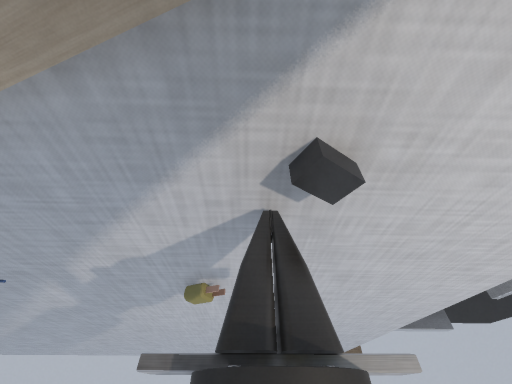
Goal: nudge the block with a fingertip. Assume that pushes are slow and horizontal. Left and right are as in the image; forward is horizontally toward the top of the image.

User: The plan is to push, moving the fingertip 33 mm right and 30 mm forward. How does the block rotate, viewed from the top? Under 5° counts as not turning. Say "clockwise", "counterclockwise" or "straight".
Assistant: counterclockwise

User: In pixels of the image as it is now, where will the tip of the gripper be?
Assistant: (330, 183)

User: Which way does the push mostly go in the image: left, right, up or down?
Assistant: right

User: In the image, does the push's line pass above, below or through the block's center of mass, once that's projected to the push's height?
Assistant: Below it
